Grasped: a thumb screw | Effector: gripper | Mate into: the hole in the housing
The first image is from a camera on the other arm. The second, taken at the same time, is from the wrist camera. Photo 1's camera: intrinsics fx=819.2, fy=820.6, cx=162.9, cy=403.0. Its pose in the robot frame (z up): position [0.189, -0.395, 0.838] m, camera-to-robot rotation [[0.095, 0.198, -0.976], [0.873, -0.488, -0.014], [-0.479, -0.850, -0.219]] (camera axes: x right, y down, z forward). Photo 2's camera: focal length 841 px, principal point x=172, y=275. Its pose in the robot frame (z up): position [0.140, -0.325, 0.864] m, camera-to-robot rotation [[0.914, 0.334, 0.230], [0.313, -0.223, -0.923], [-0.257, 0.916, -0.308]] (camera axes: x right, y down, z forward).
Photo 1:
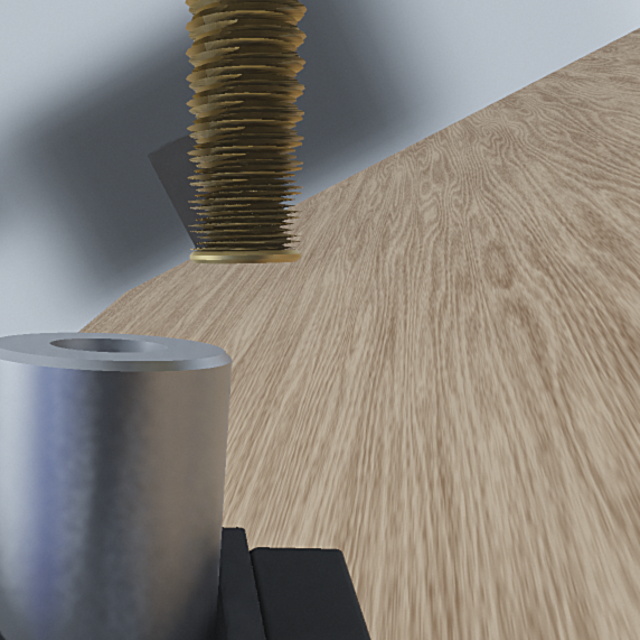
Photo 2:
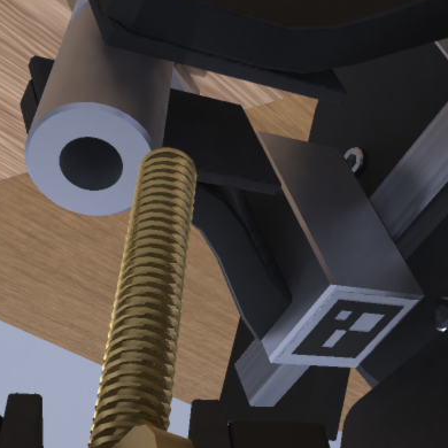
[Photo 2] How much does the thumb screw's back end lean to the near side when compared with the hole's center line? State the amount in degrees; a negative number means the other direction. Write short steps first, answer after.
If it were straight, the thumb screw would be seen about 35° from end-on
It's seen about 38° from end-on
Its back end leans 38 - 35 = 3° to the far side, so its tip points to the near side
Answer: -3
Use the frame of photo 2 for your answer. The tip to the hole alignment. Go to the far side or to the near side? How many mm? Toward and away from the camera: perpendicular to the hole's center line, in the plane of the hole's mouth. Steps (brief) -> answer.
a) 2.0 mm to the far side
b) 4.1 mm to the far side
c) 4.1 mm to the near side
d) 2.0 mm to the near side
Photo 2: tip at x=168, y=169, hole at x=91, y=164
Photo 1: tip at x=245, y=262, hole at x=108, y=344
Let g be the gap along the axis, d the offset away from photo 2's camera, and s the offset to the right in photo 2
s ≈ 6.8 mm
In photo 2 it looks -1.2 mm out along the axis: 0.58 g + 0.82 d - 0.06 s = -1.2
In photo 1 it looks 3.8 mm out along the axis: 0.99 g - 0.03 d - 0.11 s = 3.8
Solving: g = 4.5 mm, d = -4.1 mm
Answer: b
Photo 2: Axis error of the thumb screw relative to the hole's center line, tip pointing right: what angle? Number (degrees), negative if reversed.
0
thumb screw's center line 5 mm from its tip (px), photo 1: x=245, y=141
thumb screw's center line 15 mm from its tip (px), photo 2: x=149, y=296
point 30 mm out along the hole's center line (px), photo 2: x=26, y=423
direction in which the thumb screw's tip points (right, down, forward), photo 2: [0.09, -0.71, 0.70]
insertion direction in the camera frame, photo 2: [0.07, -0.66, 0.75]
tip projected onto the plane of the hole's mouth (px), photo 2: x=171, y=141
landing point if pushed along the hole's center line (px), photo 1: x=238, y=364
